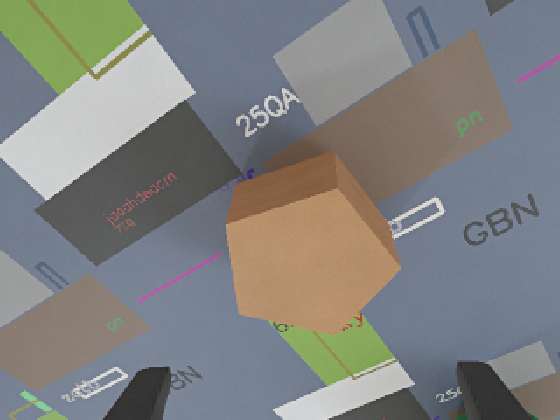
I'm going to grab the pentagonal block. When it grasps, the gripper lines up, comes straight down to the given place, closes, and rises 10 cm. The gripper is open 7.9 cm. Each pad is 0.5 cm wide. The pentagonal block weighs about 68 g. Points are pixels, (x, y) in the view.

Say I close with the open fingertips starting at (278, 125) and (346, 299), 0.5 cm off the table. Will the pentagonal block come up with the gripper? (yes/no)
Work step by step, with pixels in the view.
Way in: clear.
The fingers overlap it by 2.4 cm from their tips.
Width at the pads: 5.7 cm
Once gripped, the pads press on it about 20° from head-on.
Weight: about 68 g
Center of mass: (307, 247), 0.5 cm horizontally from the middle of where it's gripped
The pads can hold that.
Answer: yes
